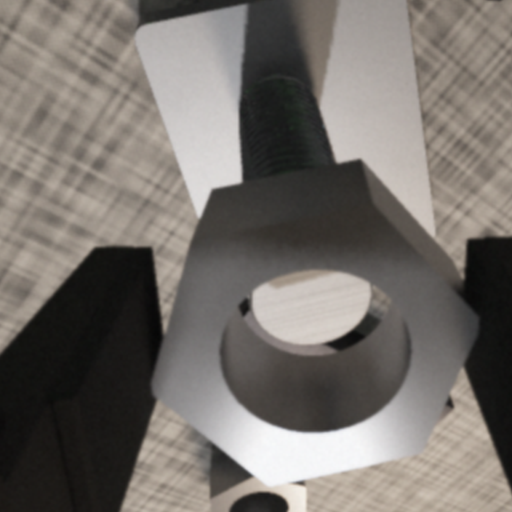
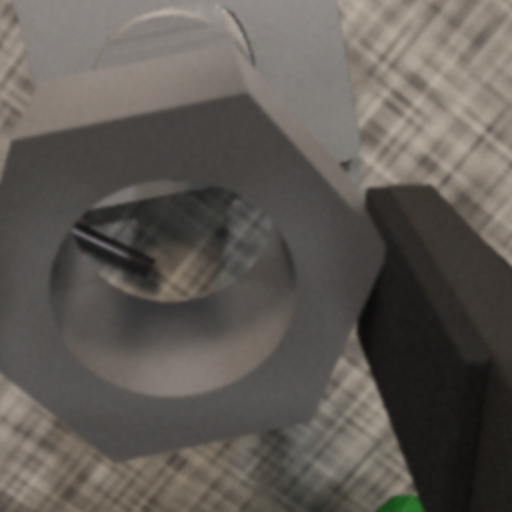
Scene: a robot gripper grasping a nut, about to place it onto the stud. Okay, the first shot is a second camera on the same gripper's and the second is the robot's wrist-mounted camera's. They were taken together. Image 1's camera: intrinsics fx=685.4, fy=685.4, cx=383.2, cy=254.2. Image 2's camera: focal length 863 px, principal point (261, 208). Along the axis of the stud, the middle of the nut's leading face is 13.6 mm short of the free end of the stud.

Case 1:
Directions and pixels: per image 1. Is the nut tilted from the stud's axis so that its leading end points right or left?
right
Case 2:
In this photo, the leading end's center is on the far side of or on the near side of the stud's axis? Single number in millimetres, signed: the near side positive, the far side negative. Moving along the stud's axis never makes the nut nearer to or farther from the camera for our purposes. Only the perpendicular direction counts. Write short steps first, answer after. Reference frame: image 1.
Leading end at (314, 287), stud at (312, 298)
Gap along the axis ≈ 13.6 mm
Pushed straight on, it lands at (306, 241)
Its miss has a component of 57.5 px to the near side
Scale that way ≈ 4.56 px/mm
Offset = 57.5 / 4.56 = 12.6 mm
Final answer: 12.6
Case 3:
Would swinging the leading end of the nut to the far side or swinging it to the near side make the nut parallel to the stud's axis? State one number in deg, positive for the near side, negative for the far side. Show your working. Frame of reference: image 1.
If it were straight, the nut would be seen about 37° from end-on
It's seen about 26° from end-on
Its tail end leans 37 - 26 = 11° to the near side, so its leading end points to the far side
Final answer: 11
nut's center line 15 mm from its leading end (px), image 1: (316, 335)
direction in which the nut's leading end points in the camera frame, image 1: [-0.10, -0.40, 0.91]
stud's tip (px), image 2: (173, 97)
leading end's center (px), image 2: (172, 212)
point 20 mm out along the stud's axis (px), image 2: (158, 117)
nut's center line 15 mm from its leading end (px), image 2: (174, 269)
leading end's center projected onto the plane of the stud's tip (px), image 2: (181, 188)
